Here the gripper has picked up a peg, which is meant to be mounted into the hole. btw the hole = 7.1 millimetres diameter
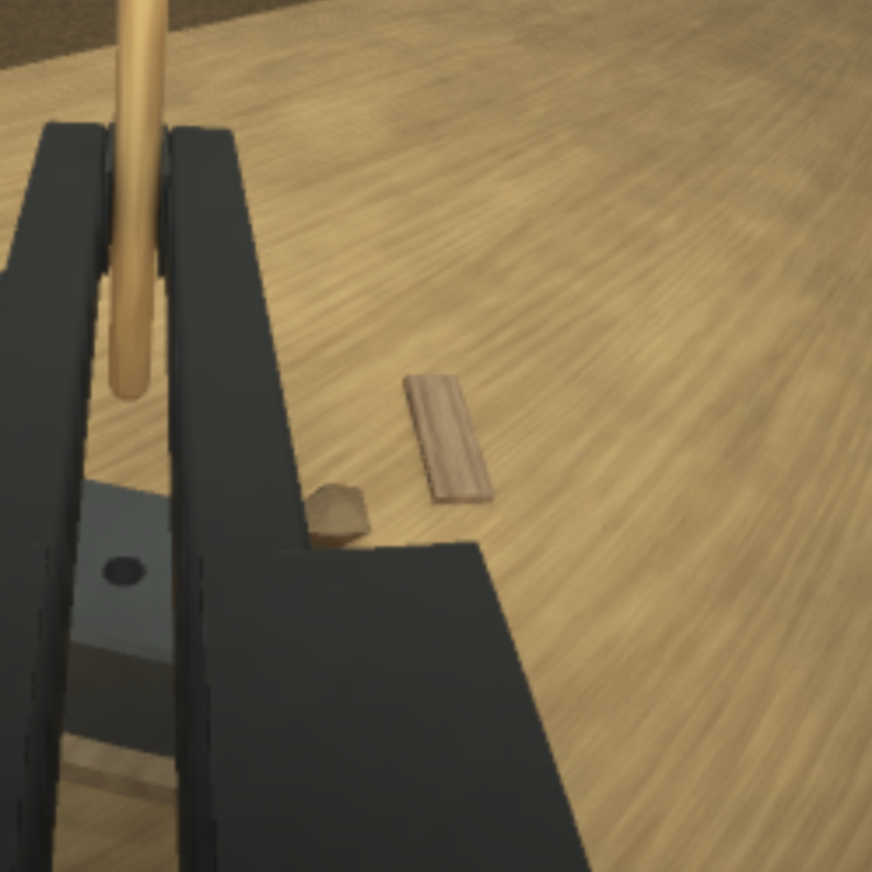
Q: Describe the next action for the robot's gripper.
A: It's lined up and straight, so push it straight in.
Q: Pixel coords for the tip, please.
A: (128, 396)
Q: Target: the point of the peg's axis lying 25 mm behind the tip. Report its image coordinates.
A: (133, 255)
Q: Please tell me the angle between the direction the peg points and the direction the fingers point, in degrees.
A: 88.0 degrees
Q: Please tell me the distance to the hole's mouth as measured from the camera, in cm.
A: 17.7 cm
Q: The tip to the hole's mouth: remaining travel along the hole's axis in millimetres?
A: 41.1 mm
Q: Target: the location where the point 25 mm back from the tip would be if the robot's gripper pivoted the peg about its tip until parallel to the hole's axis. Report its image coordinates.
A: (133, 255)
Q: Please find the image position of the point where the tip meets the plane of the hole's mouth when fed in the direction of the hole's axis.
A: (123, 569)
